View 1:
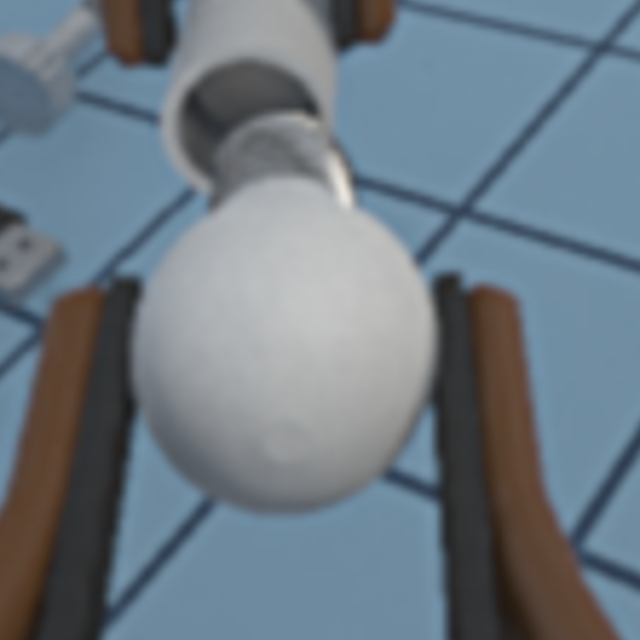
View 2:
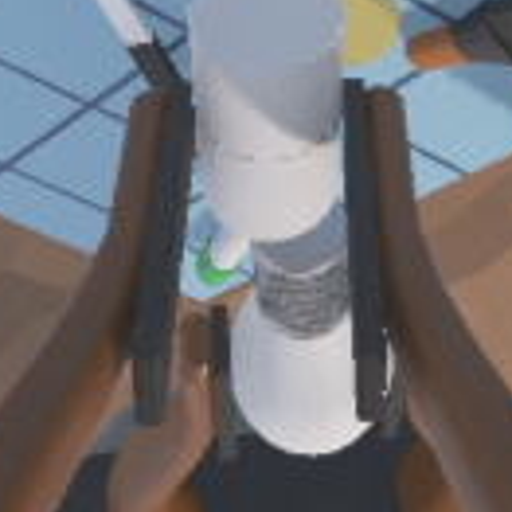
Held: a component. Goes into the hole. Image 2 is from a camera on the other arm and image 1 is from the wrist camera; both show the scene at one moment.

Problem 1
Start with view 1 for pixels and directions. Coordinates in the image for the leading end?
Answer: [282, 178]
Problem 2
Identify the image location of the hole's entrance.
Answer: [248, 125]
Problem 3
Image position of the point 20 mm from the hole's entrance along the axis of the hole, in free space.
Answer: [234, 250]
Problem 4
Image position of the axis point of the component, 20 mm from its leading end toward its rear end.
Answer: [284, 308]
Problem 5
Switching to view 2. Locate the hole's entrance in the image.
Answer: [270, 175]
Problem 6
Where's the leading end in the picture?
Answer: [300, 225]
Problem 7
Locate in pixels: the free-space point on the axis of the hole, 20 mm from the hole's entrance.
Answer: [273, 281]
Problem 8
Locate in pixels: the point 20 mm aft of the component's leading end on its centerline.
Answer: [308, 330]
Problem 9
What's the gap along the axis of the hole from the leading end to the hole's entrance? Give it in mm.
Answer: 9.4 mm
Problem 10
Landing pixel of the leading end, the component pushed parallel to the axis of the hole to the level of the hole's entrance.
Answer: [300, 173]
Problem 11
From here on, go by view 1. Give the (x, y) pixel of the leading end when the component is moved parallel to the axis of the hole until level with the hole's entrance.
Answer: [286, 124]
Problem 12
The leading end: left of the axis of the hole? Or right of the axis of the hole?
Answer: Right
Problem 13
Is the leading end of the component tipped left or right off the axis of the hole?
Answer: Left
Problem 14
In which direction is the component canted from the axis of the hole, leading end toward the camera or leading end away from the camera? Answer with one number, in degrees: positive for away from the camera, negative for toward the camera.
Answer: +3
